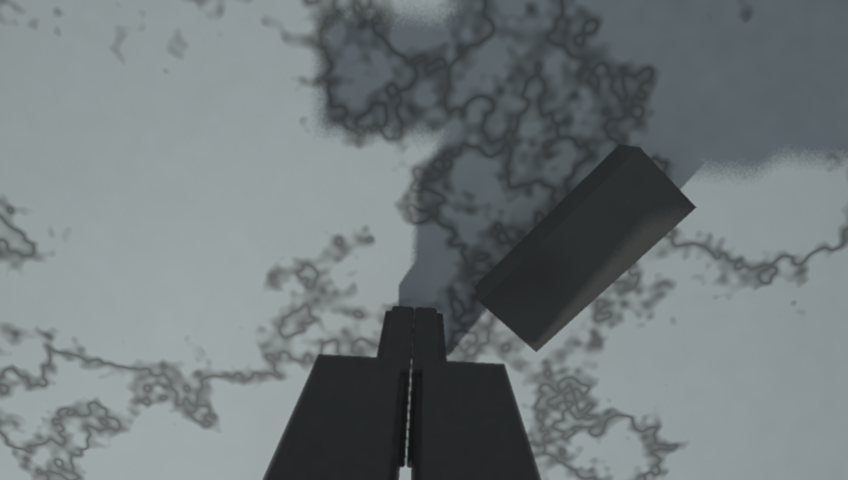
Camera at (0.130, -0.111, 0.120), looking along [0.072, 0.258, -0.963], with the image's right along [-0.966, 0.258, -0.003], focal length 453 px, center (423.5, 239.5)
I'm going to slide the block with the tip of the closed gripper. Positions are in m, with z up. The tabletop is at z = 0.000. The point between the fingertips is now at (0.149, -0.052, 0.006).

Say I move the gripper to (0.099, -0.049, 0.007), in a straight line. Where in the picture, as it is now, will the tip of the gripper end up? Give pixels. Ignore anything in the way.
(595, 315)

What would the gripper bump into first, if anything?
The block
